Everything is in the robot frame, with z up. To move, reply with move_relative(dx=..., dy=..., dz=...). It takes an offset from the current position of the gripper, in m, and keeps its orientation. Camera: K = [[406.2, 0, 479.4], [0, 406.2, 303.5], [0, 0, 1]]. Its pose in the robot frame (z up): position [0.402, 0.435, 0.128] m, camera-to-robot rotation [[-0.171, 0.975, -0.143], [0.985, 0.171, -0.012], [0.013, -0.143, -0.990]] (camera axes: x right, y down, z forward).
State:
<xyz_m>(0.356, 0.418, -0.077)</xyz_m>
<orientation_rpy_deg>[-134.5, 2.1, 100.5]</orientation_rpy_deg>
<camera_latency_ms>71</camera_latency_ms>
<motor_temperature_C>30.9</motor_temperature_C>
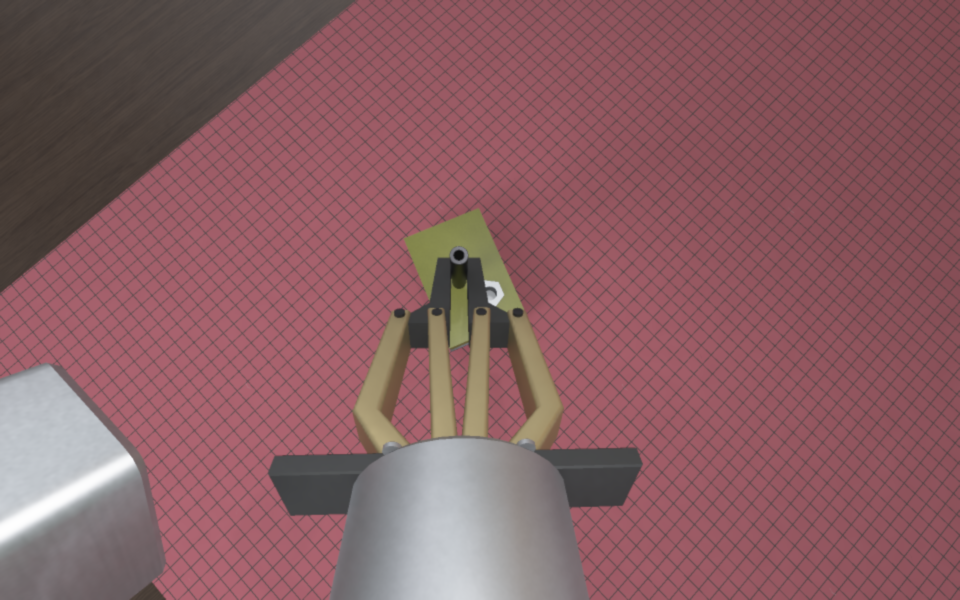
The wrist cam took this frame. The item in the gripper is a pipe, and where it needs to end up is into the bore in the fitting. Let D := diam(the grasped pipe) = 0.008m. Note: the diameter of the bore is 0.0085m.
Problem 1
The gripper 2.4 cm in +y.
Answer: move_relative(dx=0.000, dy=0.024, dz=0.000)
